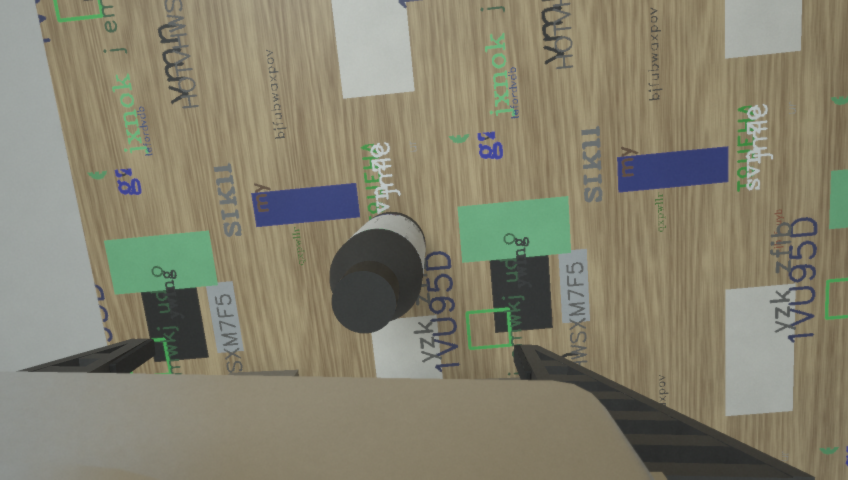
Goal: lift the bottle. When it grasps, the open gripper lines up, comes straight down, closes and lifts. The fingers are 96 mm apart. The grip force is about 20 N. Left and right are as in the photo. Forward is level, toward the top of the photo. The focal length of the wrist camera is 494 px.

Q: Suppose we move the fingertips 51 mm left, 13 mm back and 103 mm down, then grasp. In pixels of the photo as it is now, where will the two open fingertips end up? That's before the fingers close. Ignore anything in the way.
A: (173, 291) and (372, 294)

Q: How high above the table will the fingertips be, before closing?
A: 121 mm

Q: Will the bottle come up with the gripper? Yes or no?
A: No

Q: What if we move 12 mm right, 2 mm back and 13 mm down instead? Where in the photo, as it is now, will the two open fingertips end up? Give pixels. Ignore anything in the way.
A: (219, 337) and (546, 342)

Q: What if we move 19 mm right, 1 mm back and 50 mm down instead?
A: (283, 298) and (545, 302)

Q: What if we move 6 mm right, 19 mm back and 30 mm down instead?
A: (227, 367) and (515, 372)

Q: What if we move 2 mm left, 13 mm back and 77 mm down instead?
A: (253, 307) and (478, 310)

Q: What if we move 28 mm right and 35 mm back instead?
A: (265, 466) and (611, 473)

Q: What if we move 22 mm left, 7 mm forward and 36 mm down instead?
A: (148, 286) and (430, 290)

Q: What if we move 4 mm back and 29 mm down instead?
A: (206, 325) and (499, 330)
